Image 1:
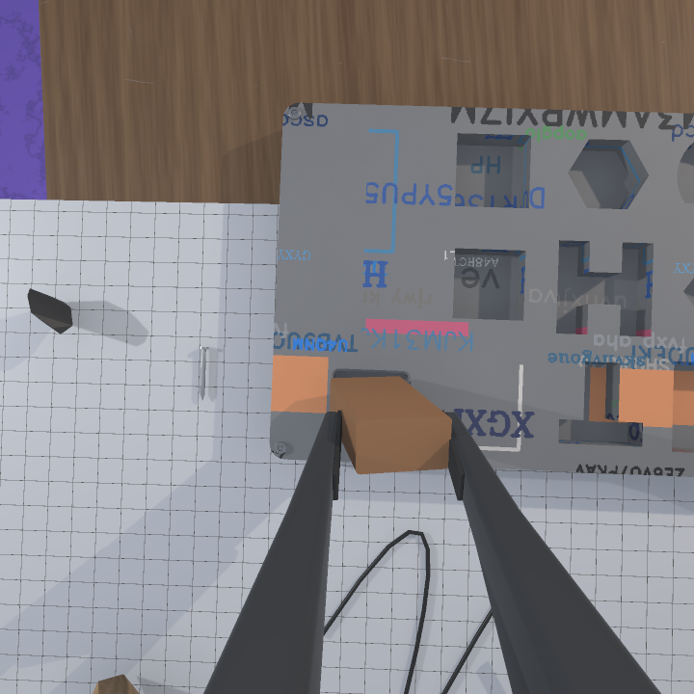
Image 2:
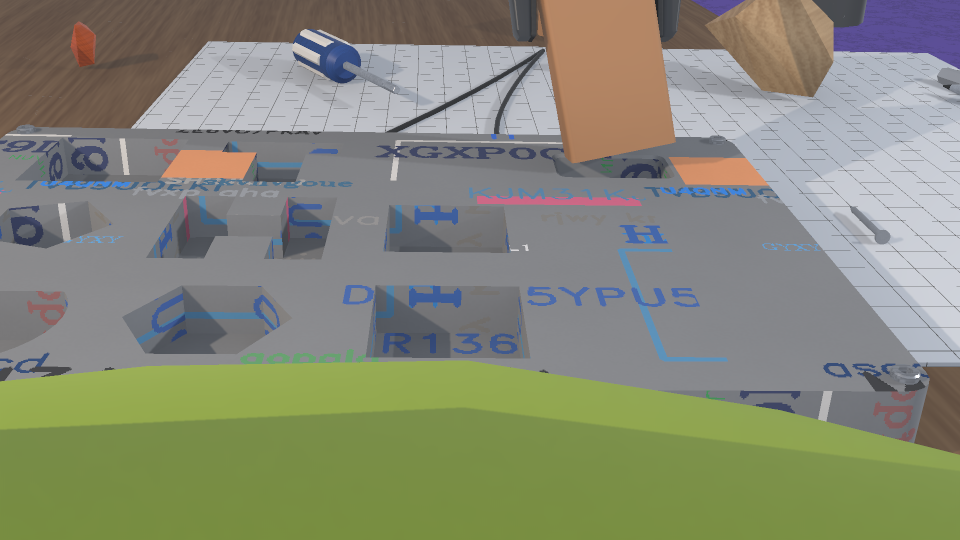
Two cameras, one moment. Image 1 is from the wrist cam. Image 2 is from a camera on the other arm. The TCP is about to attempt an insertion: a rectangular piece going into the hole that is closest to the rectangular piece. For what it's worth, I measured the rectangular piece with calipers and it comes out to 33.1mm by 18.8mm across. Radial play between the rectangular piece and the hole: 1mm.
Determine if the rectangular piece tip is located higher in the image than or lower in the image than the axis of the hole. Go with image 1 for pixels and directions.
lower

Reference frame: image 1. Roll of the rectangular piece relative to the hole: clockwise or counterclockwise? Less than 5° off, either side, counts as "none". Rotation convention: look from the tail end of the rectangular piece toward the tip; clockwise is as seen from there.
none

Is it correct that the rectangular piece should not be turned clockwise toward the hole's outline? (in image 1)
No

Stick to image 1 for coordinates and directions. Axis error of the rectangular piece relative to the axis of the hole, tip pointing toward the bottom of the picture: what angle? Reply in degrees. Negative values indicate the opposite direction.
-11

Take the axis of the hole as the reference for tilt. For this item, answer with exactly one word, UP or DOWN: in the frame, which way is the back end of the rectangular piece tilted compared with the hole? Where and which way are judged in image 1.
DOWN

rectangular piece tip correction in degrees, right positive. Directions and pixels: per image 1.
12

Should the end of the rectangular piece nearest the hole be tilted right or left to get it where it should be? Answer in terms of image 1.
right

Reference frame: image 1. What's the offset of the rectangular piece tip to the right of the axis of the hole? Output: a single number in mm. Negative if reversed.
-2

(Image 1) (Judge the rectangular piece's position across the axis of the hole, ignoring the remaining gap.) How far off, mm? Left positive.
2 mm

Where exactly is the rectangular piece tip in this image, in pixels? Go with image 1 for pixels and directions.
x=366, y=397

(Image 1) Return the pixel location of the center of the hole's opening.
x=370, y=394

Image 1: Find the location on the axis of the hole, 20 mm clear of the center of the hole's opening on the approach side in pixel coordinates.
x=371, y=397

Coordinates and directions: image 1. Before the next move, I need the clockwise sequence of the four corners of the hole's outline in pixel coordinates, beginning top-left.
x=333, y=370, x=409, y=373, x=407, y=418, x=331, y=415

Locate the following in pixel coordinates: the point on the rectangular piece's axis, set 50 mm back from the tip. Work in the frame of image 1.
x=395, y=434

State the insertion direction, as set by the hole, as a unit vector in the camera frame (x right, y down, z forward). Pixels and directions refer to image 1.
[0.02, 0.02, 1.00]

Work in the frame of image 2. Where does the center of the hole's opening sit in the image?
x=612, y=165

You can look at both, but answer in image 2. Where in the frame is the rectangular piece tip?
x=619, y=149

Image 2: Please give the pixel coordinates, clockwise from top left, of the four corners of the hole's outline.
x=554, y=154, x=660, y=156, x=673, y=177, x=560, y=175

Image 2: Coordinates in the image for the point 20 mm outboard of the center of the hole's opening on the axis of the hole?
x=617, y=104

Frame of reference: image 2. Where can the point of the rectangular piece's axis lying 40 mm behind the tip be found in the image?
x=598, y=22

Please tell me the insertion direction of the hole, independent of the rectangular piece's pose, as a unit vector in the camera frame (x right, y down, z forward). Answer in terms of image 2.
[-0.03, 0.91, 0.42]

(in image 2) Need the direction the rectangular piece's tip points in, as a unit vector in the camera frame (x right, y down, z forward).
[0.19, 0.95, 0.25]

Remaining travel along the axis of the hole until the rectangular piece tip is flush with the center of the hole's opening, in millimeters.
5 mm

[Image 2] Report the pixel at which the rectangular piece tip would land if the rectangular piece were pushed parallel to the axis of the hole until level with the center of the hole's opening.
x=617, y=164

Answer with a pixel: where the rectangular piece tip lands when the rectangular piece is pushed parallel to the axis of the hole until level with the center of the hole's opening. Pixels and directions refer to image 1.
x=366, y=396

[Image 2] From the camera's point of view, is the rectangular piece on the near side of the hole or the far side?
The far side.

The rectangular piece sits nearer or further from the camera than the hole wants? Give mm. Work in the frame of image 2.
Further, 1 mm.

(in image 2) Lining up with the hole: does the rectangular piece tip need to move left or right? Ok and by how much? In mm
left, 2 mm

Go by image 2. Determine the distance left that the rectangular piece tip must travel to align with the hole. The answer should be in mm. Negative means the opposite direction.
2
